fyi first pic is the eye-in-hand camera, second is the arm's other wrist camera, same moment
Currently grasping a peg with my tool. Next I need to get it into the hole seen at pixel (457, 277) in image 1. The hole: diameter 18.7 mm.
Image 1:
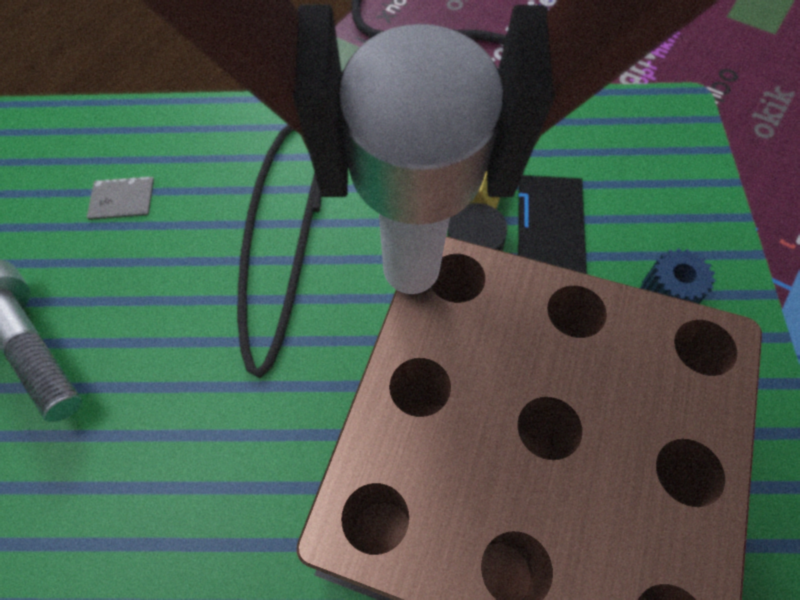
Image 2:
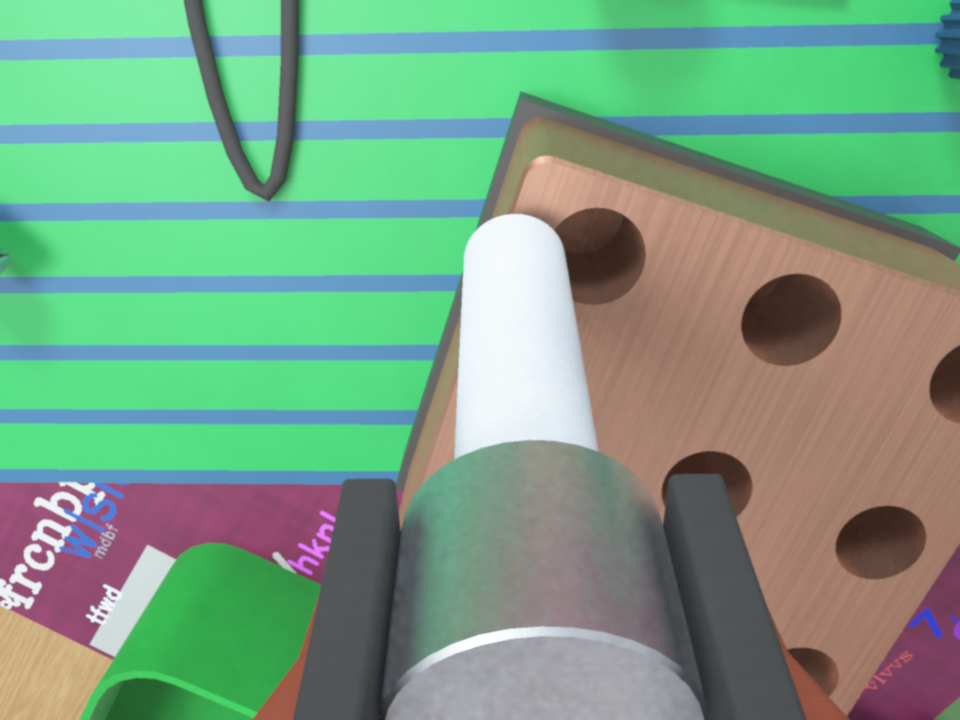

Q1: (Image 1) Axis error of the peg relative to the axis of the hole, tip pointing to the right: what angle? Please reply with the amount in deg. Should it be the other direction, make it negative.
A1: -2

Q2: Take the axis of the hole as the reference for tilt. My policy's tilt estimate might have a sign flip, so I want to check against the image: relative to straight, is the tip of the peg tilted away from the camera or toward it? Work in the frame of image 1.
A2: The tip is tilted away from the camera.

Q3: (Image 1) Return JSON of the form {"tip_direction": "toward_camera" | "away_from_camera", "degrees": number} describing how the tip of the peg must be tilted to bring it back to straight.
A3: {"tip_direction": "toward_camera", "degrees": 11}

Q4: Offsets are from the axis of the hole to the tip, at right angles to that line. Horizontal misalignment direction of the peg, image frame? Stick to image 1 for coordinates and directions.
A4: left

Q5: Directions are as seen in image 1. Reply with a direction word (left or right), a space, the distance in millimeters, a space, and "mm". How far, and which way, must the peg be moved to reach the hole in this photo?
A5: right 15 mm

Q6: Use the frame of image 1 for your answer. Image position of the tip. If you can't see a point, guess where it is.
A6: (411, 267)

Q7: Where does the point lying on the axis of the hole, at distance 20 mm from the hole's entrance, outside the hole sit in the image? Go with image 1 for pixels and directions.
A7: (460, 245)

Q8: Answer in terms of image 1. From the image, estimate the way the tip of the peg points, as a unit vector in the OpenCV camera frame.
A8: [0.00, 0.27, 0.96]

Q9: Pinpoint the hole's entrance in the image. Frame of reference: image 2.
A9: (595, 257)

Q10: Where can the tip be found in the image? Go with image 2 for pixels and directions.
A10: (514, 258)

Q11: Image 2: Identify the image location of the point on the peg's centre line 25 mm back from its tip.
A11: (518, 331)

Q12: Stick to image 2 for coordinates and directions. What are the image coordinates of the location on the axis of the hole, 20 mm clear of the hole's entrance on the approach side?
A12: (605, 290)

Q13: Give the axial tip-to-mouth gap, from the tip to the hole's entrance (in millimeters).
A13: 5

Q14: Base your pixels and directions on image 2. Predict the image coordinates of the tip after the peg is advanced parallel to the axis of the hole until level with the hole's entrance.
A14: (514, 251)

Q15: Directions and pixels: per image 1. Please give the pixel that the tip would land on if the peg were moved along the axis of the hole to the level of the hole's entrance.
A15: (411, 275)
